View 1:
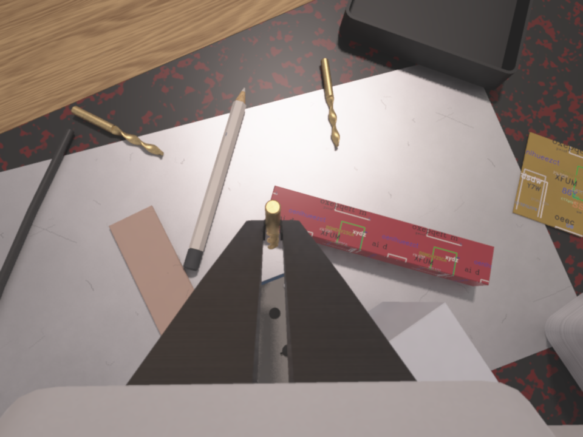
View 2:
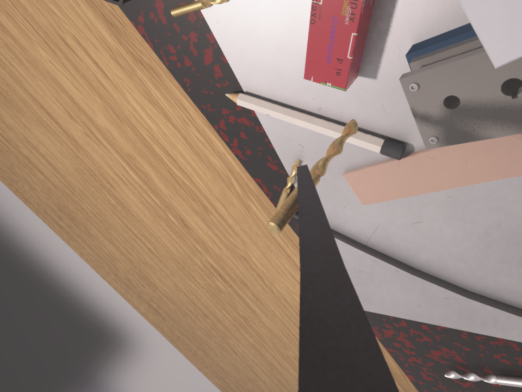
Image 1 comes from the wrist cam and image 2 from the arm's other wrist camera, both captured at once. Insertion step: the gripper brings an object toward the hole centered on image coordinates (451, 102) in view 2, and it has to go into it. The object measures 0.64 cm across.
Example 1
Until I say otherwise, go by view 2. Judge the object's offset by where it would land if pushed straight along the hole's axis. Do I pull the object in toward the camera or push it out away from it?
Pull it in toward the camera, 17.7 mm.
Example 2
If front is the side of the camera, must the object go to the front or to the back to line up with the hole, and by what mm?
To the front, 17.7 mm.
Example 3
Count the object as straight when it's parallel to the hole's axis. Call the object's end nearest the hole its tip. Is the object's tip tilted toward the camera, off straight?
Yes.
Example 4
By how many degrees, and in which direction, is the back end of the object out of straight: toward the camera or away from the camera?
5°, away from the camera
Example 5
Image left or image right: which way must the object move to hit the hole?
Image right
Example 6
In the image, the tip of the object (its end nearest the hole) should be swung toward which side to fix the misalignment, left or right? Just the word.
left
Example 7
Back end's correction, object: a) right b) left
a
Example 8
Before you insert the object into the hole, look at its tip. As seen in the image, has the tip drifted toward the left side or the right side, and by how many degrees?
The right side, 3 degrees
